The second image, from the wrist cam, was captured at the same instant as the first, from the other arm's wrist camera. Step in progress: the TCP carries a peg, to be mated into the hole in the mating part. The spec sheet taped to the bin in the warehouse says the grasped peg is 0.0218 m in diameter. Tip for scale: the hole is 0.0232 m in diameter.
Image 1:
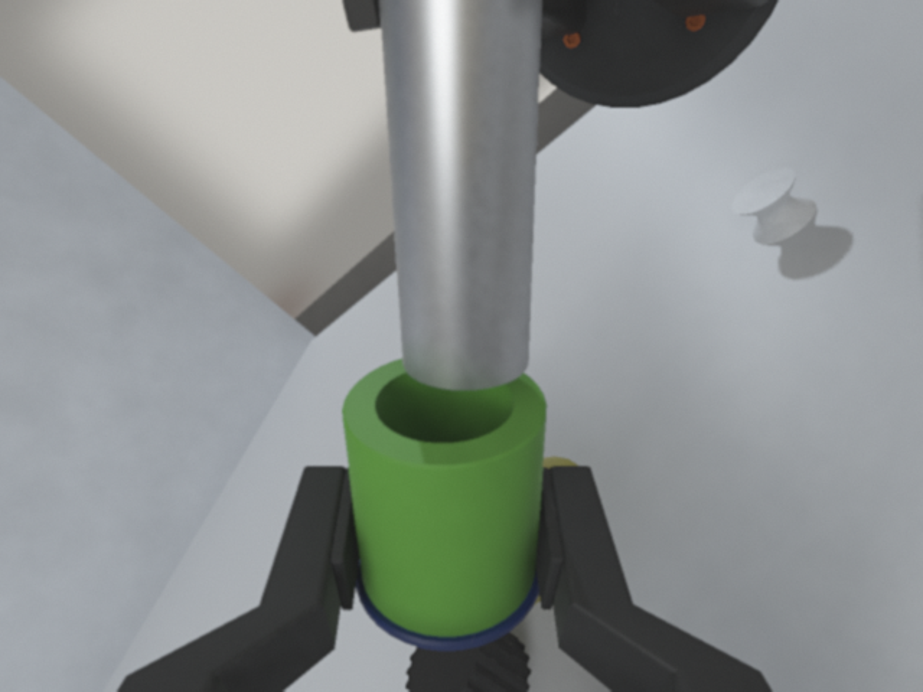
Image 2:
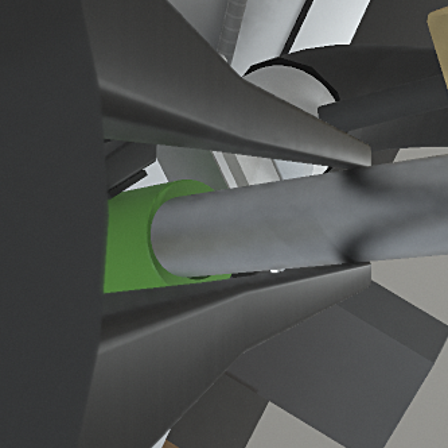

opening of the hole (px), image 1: (444, 400)
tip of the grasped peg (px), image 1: (465, 359)
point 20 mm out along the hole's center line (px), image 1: (442, 289)
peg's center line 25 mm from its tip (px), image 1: (463, 215)
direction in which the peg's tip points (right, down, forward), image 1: [0.02, 0.90, 0.43]
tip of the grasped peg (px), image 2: (185, 236)
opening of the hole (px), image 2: (196, 238)
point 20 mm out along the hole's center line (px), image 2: (252, 229)
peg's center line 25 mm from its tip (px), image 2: (256, 228)
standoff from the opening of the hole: 4.0 mm
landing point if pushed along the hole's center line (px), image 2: (174, 238)
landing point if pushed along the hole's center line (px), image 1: (465, 378)
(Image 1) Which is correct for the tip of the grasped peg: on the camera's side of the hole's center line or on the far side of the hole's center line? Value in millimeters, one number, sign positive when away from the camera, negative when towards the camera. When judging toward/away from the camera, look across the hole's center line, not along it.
6.7
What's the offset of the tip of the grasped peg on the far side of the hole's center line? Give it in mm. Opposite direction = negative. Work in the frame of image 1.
6.7
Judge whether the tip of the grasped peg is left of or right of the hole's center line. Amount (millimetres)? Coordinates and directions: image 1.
3.7 mm right
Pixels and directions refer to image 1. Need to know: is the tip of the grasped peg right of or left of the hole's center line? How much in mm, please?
3.7 mm right
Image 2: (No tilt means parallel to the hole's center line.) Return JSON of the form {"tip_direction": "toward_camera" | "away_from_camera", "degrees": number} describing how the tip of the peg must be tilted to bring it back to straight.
{"tip_direction": "toward_camera", "degrees": 3}
